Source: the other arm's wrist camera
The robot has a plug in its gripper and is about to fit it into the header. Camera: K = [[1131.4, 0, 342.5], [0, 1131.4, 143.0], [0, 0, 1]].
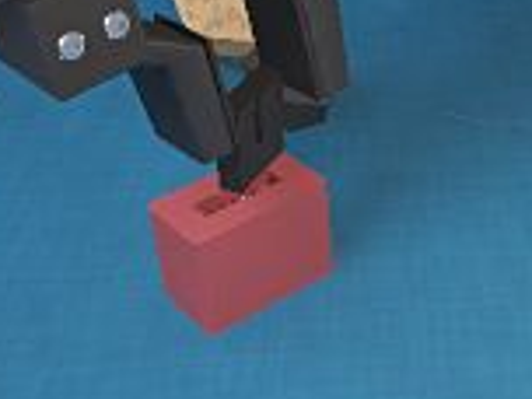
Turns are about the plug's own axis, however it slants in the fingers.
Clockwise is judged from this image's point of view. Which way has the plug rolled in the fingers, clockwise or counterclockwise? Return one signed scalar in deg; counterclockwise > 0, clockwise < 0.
27
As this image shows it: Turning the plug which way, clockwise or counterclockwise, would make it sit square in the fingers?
clockwise
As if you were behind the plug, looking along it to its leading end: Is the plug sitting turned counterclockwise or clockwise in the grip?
counterclockwise
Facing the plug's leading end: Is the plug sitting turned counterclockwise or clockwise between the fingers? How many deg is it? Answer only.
clockwise, 27°
